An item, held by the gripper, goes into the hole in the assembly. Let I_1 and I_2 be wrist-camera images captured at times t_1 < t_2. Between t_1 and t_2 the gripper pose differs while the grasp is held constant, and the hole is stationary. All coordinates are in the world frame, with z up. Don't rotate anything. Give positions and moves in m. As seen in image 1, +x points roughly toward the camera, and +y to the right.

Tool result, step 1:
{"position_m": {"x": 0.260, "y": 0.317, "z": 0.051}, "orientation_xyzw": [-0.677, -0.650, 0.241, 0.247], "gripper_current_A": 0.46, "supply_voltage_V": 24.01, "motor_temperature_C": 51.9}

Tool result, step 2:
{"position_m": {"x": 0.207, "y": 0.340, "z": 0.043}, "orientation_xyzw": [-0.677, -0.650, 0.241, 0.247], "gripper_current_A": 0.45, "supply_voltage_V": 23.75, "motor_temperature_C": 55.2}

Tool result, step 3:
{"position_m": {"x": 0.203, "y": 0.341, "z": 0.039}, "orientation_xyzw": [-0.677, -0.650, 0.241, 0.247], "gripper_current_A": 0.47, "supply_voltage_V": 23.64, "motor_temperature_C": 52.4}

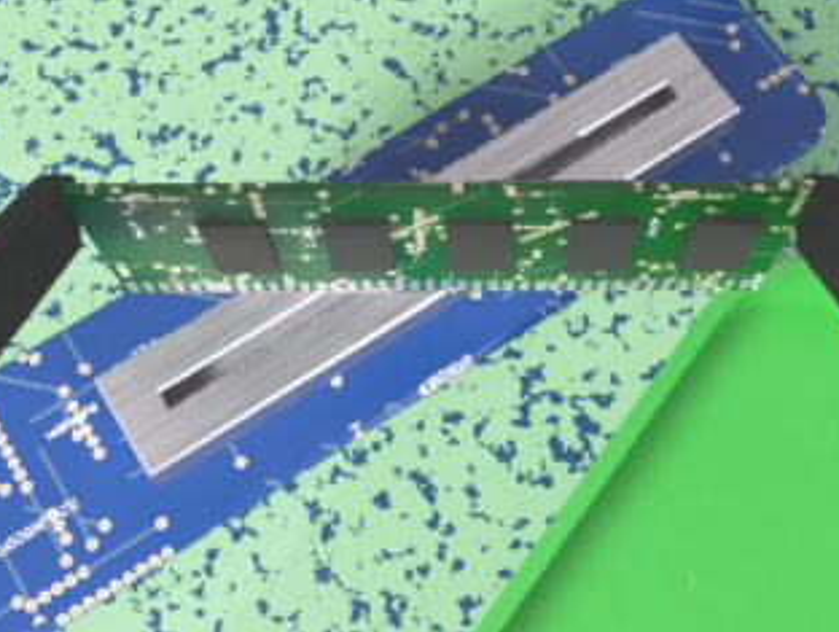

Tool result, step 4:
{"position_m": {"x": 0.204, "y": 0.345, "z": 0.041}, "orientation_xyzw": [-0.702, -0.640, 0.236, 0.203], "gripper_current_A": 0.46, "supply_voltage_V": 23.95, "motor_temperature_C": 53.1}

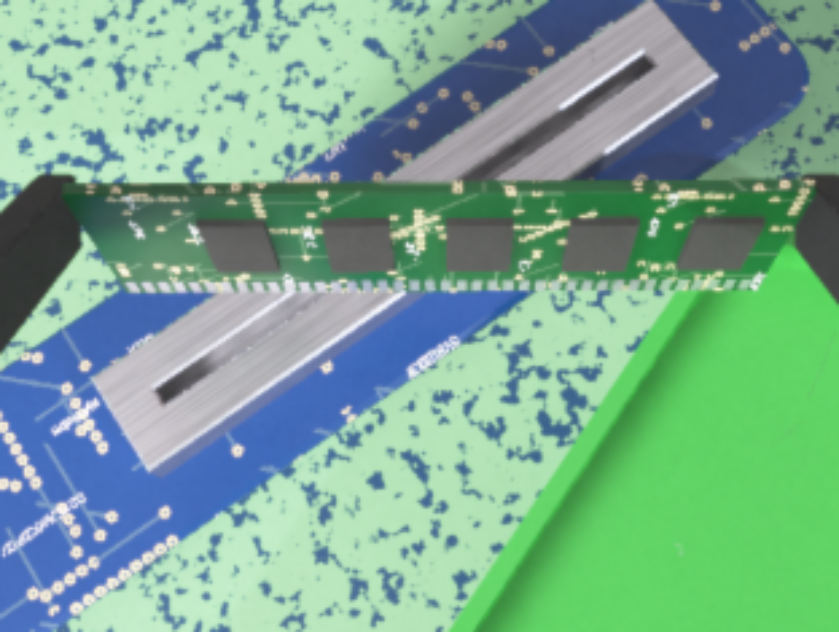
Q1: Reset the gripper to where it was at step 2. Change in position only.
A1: {"x": 0.003, "y": -0.005, "z": 0.002}
